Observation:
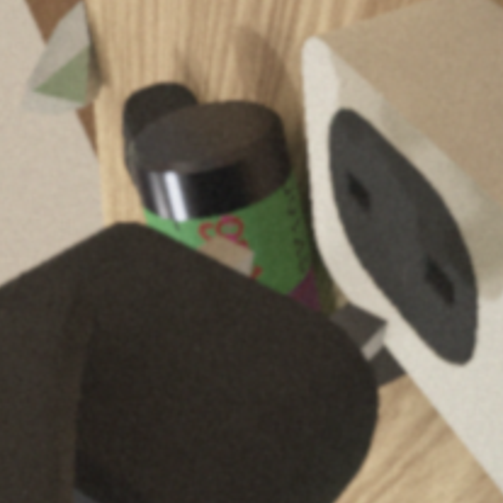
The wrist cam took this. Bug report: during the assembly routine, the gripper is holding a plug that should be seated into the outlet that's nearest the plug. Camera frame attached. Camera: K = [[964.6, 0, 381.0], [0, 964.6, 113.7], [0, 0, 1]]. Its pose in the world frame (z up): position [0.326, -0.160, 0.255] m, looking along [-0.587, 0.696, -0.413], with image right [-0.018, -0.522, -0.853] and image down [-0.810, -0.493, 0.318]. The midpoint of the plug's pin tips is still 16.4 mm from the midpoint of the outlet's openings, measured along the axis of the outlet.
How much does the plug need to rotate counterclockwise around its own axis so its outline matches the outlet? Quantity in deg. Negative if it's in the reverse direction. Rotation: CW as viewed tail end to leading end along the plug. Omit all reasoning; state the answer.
2.0

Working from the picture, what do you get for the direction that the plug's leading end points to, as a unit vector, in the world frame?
[-0.27, 0.49, -0.83]

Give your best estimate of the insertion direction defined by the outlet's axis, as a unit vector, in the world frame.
[0.00, 0.00, -1.00]

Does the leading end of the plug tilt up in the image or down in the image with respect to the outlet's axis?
up

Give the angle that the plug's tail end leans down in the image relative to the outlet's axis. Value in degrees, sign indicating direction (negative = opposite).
10.6

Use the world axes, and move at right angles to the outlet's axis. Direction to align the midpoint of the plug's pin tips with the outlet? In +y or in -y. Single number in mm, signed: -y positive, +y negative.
-1

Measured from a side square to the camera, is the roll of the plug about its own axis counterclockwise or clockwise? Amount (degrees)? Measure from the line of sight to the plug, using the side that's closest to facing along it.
counterclockwise, 31.1°

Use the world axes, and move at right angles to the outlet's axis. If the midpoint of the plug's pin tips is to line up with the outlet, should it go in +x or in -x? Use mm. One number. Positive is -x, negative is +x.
-1

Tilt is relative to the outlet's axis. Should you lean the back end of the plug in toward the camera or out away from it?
away

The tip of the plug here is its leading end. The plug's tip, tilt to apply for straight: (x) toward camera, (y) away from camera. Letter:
x

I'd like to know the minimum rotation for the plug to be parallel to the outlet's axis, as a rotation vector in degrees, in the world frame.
[-30, -16, 0]

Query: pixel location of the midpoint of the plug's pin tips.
[299, 286]

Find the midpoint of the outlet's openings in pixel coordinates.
[395, 234]

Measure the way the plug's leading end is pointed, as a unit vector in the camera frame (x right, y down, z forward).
[0.46, -0.29, 0.84]

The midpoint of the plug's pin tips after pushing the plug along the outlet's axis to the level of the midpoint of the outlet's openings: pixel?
[399, 242]
